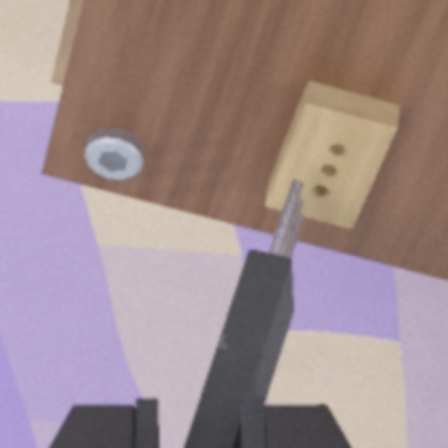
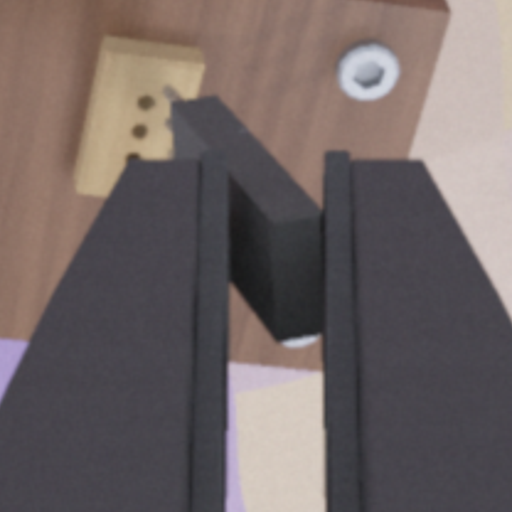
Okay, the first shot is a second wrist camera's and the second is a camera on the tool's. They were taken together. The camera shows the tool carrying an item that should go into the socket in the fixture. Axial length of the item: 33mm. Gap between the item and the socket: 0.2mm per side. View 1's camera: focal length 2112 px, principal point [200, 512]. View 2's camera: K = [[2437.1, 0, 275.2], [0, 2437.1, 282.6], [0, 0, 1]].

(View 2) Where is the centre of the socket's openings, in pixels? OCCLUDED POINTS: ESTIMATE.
[140, 132]
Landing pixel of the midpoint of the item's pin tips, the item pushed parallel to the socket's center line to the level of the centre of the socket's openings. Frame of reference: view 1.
[300, 183]
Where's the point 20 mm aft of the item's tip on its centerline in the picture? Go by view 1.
[227, 418]
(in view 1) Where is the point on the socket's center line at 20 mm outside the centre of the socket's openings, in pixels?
[300, 368]
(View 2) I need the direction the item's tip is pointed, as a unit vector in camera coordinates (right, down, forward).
[-0.29, -0.36, 0.89]
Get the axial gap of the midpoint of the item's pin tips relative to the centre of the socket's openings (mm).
1.7 mm
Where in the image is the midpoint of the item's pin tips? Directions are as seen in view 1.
[298, 199]
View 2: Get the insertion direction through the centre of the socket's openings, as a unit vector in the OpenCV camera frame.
[-0.14, -0.57, 0.81]
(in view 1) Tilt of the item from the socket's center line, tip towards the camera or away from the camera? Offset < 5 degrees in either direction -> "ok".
Towards
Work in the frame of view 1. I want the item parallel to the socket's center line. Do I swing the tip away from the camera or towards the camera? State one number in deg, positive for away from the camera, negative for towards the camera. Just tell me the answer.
13
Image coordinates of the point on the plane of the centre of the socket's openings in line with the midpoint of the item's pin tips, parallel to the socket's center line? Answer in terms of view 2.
[168, 110]
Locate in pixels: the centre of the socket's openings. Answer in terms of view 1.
[328, 171]
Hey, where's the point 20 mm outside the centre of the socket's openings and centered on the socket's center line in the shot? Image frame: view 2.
[167, 280]
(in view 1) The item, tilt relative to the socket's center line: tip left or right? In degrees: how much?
Right, 8 degrees
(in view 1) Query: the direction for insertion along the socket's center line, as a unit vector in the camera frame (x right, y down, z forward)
[0.14, -0.82, 0.55]
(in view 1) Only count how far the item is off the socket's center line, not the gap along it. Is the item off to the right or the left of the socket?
It's off to the left.
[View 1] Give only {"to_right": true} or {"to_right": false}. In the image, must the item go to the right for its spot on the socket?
{"to_right": true}
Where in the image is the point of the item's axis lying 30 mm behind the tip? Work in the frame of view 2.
[287, 263]
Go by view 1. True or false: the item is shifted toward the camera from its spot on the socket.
False
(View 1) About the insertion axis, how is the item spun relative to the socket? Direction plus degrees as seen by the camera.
CCW 14°
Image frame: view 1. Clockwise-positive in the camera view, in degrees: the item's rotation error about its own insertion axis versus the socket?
-14°
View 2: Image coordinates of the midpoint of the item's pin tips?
[170, 122]
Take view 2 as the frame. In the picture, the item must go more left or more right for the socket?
More left
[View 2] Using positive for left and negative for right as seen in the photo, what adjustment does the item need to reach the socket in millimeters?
+2.4 mm
